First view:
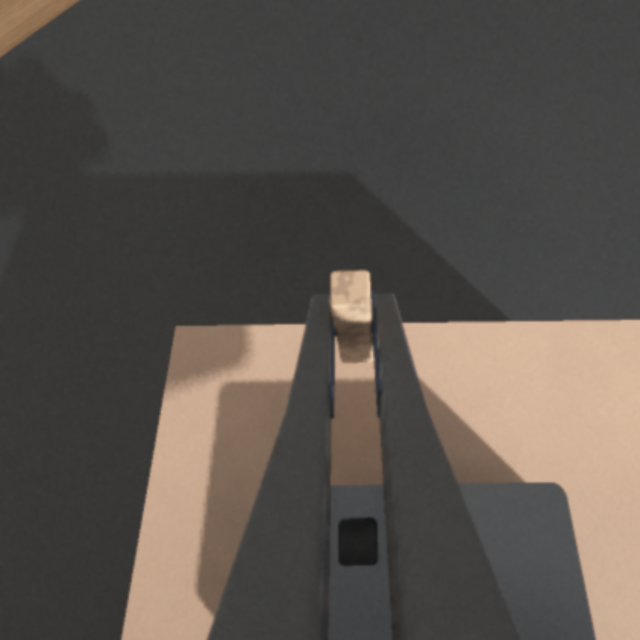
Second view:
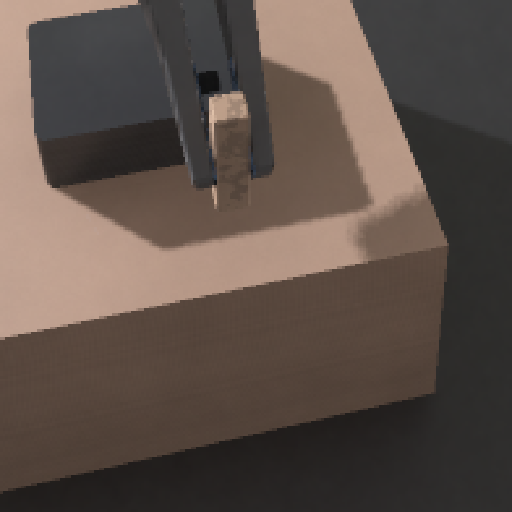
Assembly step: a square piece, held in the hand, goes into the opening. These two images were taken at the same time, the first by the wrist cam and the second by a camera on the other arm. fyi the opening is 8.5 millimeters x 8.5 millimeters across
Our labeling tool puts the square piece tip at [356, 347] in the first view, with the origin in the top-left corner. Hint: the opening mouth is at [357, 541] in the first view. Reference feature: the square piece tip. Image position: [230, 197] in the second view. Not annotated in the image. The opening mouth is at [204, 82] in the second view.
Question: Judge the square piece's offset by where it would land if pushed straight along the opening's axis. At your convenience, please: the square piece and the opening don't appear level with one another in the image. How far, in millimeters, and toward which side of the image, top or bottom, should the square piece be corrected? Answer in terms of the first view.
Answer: Toward the bottom, 40.5 mm

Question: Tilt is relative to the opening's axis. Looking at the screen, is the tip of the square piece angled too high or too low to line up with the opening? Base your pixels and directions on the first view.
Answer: Too low

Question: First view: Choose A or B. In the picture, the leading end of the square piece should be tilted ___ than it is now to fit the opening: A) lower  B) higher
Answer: B
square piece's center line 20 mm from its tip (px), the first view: [353, 315]
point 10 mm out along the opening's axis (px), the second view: [202, 56]
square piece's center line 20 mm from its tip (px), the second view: [229, 146]
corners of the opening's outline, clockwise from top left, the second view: [187, 74], [217, 69], [222, 91], [191, 96]
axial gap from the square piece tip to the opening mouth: 0.5 mm
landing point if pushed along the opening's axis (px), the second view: [230, 198]
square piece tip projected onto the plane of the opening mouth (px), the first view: [356, 347]

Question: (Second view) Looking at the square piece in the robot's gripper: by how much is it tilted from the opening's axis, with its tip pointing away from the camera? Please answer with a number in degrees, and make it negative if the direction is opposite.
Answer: 3
